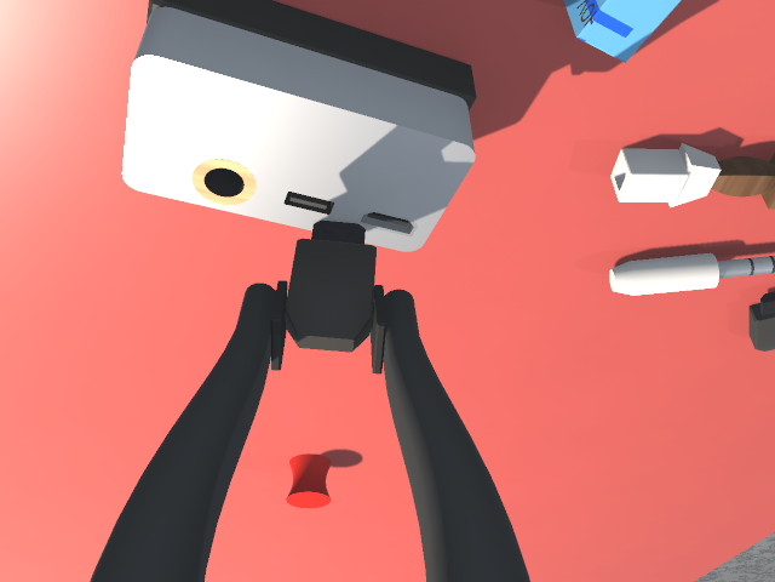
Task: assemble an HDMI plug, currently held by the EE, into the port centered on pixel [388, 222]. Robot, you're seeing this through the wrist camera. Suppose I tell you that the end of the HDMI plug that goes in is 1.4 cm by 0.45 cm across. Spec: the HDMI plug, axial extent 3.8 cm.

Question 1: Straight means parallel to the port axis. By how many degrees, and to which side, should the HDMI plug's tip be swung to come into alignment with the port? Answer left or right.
4 degrees, left
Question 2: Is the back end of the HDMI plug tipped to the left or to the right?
left
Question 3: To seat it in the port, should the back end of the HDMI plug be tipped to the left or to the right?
right
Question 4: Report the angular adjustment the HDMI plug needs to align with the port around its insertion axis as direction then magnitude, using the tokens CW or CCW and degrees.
CW 15
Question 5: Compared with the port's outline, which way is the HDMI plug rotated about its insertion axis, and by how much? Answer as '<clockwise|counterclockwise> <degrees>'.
counterclockwise 15
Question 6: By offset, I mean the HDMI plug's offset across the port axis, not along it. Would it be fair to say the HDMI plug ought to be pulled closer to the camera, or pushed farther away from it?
pulled
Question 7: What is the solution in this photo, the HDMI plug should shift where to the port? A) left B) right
B
